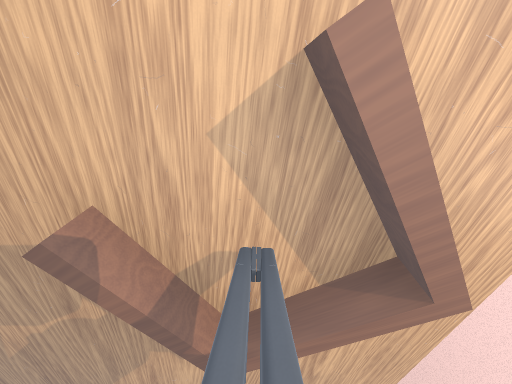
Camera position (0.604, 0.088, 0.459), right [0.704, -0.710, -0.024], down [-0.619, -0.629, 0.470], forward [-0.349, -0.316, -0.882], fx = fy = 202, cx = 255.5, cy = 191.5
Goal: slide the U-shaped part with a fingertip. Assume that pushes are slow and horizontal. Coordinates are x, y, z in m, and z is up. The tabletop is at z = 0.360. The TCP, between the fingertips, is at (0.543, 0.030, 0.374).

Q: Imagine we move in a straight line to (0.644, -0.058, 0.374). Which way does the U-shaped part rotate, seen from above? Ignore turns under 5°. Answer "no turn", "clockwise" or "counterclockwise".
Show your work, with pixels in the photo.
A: The push goes from (256, 252) to (509, 242).
In the photo, it goes mostly right.
The center of mass is at (278, 281).
The push's line passes above the center of mass.
Pushing right, above the center of mass, turns it clockwise.
Answer: clockwise
